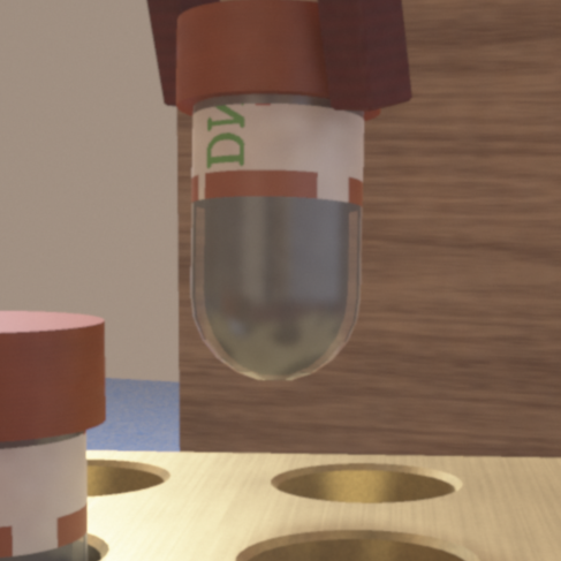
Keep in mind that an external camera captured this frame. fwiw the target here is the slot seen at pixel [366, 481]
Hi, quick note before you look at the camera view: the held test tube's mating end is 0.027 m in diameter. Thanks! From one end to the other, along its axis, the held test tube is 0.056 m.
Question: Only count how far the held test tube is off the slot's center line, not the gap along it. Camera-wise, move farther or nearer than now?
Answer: Farther
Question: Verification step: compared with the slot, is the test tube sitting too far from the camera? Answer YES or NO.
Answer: NO
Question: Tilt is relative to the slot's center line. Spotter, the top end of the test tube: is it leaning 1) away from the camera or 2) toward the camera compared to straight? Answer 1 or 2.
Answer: 1
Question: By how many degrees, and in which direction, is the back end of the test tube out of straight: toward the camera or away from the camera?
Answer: 7°, away from the camera
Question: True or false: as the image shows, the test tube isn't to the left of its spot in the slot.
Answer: False
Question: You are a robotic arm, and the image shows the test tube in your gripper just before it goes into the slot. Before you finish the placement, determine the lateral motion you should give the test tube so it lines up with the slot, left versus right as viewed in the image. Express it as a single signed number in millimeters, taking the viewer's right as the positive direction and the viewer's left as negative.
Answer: +15.3 mm
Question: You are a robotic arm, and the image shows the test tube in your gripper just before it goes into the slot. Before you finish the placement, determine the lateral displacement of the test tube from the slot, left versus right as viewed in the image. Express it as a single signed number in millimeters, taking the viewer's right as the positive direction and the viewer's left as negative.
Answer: -15.3 mm
